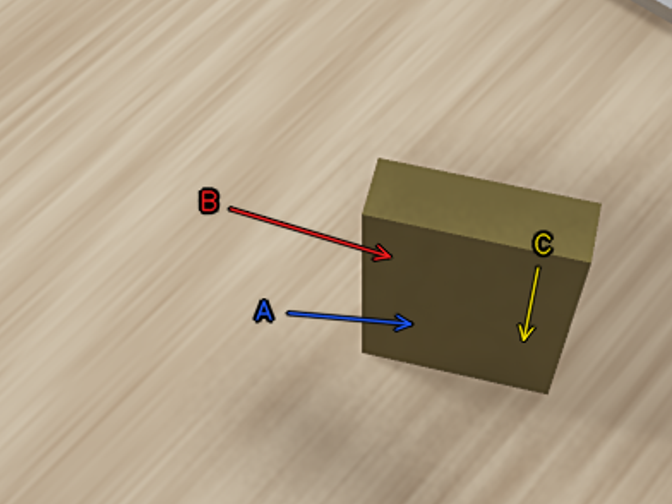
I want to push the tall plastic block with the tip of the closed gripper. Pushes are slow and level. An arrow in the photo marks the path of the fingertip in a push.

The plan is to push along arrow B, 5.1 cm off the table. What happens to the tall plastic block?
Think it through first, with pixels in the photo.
The push goes from [230, 208] to [389, 256].
In the photo, it goes mostly right.
The center of mass is at [469, 285]. Projected to the push's height, it's at [470, 279].
The push's line passes through the center of mass.
Pushing right, through the center of mass, slides it with almost no turn.
Answer: It slides along with almost no turn.
